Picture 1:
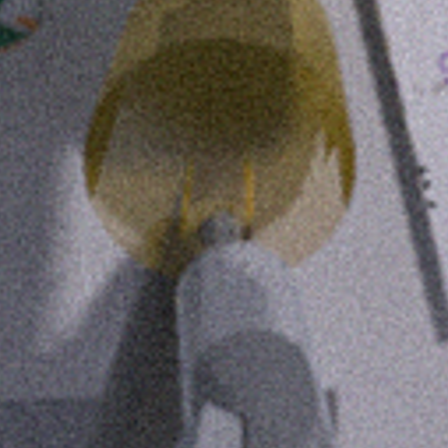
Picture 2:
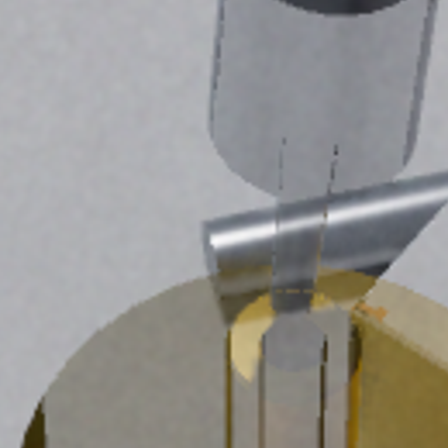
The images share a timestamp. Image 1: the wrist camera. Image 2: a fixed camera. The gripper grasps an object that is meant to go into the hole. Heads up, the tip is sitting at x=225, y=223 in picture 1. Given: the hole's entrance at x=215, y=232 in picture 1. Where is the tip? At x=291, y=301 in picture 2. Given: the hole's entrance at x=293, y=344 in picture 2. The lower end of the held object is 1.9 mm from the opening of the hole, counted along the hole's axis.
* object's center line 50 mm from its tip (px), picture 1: x=255, y=408
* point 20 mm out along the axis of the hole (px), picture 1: x=210, y=297
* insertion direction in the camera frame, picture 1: [-0.02, -0.31, 0.95]
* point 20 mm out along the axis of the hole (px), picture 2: x=296, y=210
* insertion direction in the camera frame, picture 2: [-0.02, 0.64, 0.77]
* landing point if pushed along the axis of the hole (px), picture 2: x=290, y=313
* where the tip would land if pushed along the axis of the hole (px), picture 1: x=225, y=217

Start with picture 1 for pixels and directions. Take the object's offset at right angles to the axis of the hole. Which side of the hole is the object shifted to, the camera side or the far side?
The camera side, 2.8 mm.

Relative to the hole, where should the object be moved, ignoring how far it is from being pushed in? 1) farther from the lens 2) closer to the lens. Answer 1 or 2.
1

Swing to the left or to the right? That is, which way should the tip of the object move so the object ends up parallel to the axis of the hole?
right

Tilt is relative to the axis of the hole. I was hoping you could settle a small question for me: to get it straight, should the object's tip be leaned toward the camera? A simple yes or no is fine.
Yes

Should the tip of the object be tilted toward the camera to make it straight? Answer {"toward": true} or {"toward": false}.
{"toward": true}

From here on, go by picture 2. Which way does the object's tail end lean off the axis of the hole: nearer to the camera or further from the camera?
further

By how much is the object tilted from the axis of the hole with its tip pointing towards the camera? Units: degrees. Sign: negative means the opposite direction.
+5
